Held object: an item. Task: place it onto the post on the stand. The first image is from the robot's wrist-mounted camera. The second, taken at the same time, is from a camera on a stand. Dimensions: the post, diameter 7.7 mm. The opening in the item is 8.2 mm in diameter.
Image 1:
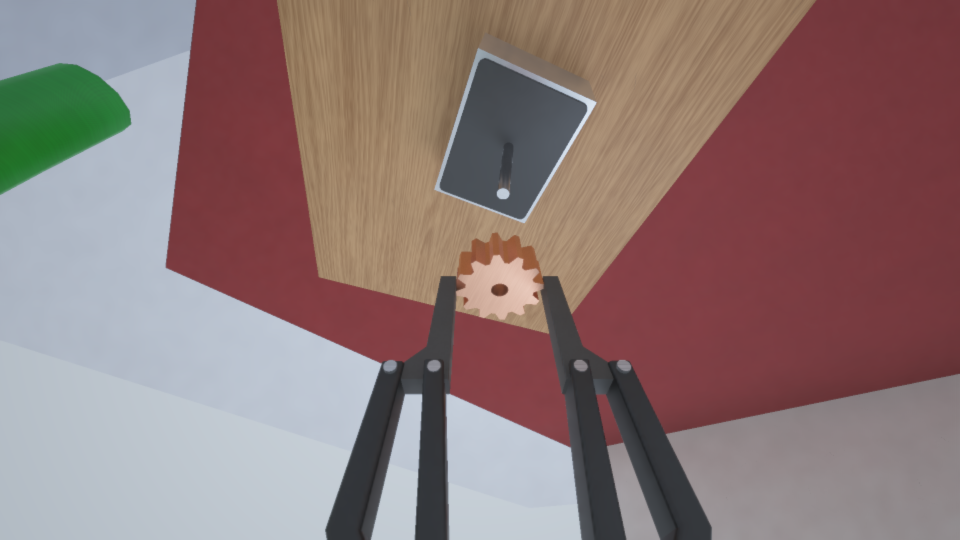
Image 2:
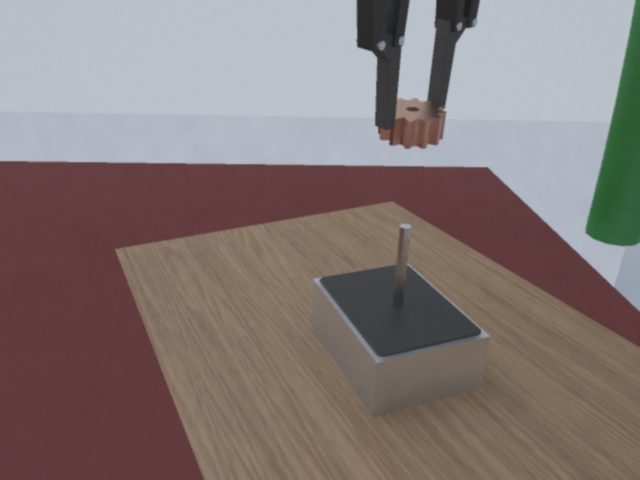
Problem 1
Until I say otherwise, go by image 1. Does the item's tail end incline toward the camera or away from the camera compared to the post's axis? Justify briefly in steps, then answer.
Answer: Leading end at x=497, y=266
10 mm back along its center line: x=498, y=279
If it were straight, that would be at x=496, y=281
The difference has a component of 1.5 px toward the camera
At about 1.41 px/mm, that's 1.5 / 1.41 = 1.1 mm
Its tail end leans asin(1.1 / 10) = 6° that way, so its leading end points away from the camera
Final answer: toward
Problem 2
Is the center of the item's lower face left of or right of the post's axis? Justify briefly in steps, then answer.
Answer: Leading end at x=497, y=266, post at x=503, y=193
Gap along the axis ≈ 61.8 mm
Pushed straight on, it lands at x=505, y=197
Its miss has a component of 2.6 px right
Scale that way ≈ 1.59 px/mm
Offset = 2.6 / 1.59 = 1.6 mm
Final answer: right
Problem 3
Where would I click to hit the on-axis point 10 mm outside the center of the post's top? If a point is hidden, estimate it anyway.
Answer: x=502, y=203
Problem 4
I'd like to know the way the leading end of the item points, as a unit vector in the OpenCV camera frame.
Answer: [-0.01, -0.64, 0.77]
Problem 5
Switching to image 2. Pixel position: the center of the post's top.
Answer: x=405, y=226
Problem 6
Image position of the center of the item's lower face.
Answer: x=409, y=135
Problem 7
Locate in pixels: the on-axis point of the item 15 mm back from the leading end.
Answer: x=412, y=112
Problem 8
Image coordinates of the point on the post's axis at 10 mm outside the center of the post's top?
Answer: x=406, y=212
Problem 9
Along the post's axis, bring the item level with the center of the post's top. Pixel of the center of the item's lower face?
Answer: x=401, y=225
